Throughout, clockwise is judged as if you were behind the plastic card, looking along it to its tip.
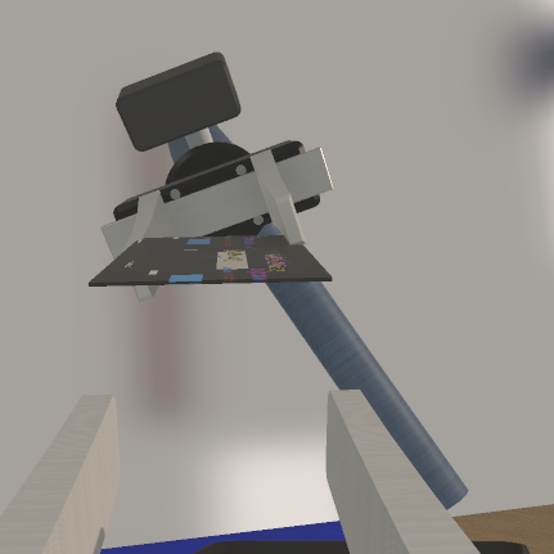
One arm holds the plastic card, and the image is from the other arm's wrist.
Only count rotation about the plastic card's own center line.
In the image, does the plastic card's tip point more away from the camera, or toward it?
Toward
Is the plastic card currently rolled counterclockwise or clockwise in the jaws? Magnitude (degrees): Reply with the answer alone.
19 degrees counterclockwise
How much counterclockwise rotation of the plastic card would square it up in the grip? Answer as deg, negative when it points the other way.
-19
